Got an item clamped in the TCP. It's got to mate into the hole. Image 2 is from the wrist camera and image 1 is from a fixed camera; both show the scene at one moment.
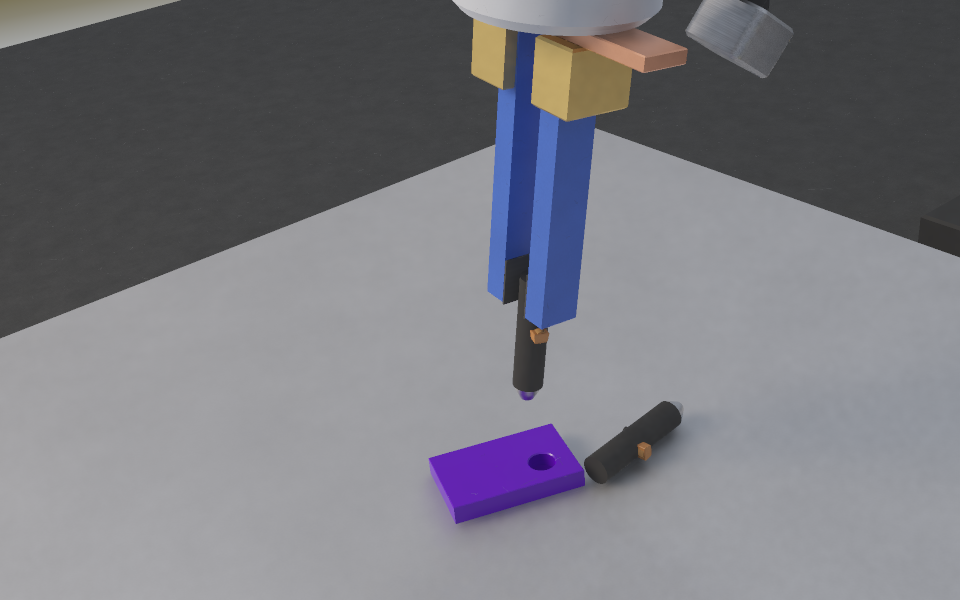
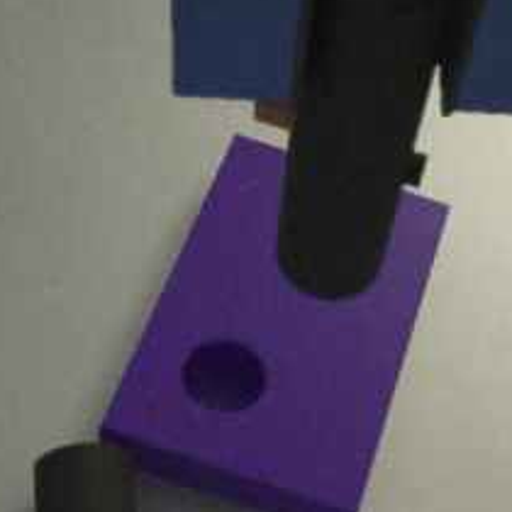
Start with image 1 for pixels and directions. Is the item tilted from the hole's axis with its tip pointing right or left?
left

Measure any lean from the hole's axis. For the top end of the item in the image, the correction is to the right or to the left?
left

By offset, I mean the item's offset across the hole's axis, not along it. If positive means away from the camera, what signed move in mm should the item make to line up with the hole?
-9.6 mm

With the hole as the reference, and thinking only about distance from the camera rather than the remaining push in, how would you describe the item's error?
Further from the camera than the target

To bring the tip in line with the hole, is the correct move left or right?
right

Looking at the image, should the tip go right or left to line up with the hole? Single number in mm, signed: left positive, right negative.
-4.3
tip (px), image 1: (526, 396)
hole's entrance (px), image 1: (541, 461)
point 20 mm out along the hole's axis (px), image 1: (538, 426)
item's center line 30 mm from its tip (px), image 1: (531, 340)
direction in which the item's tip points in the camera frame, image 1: [-0.05, 0.87, 0.49]
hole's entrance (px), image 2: (224, 374)
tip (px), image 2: (324, 278)
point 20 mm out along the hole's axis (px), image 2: (238, 301)
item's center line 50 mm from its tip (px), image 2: (371, 38)
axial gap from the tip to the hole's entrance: 30.1 mm
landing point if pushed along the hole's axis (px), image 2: (291, 391)
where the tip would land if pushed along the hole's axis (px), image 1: (531, 449)

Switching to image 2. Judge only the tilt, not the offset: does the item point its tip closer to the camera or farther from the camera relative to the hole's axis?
farther

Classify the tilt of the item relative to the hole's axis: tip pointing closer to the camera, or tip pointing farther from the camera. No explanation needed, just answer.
farther
